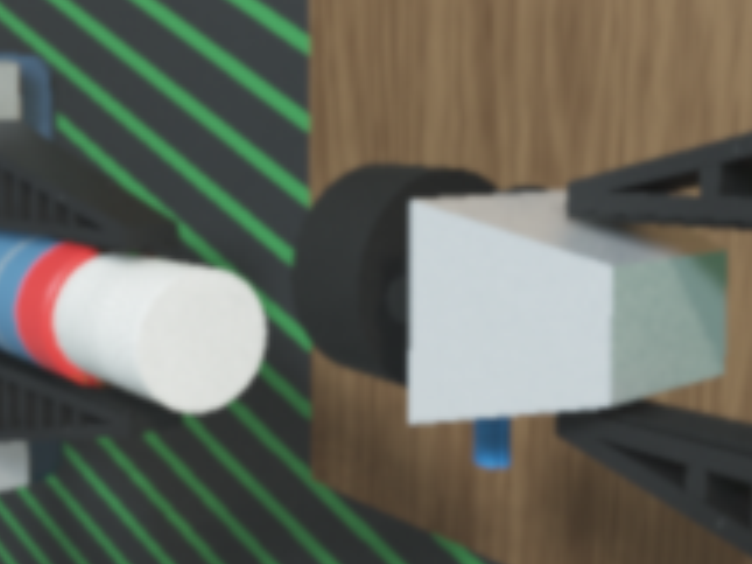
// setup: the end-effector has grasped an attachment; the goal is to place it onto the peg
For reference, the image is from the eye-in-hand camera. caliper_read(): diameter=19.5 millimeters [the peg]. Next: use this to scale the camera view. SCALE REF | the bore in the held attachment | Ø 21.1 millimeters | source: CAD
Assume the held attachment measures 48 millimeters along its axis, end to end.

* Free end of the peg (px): [203, 340]
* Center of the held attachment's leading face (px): [377, 266]
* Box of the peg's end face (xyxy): [137, 269, 264, 411]
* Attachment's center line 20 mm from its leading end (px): [479, 286]
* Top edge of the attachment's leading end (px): [401, 165]
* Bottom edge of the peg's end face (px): [187, 411]
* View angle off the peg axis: 30°
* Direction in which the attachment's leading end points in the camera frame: [-0.66, -0.05, 0.75]
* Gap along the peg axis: 17.8 mm
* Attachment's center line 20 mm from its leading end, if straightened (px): [478, 280]
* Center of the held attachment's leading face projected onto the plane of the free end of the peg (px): [304, 256]
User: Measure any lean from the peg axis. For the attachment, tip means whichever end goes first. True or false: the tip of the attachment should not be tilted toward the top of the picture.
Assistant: True
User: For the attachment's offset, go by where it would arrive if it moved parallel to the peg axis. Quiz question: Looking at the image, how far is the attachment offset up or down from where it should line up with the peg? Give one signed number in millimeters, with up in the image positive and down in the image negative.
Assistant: +14.4 mm
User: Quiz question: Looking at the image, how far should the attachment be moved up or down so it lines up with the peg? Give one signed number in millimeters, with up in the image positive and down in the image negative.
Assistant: -14.4 mm
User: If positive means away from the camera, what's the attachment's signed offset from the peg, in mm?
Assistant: +13.2 mm
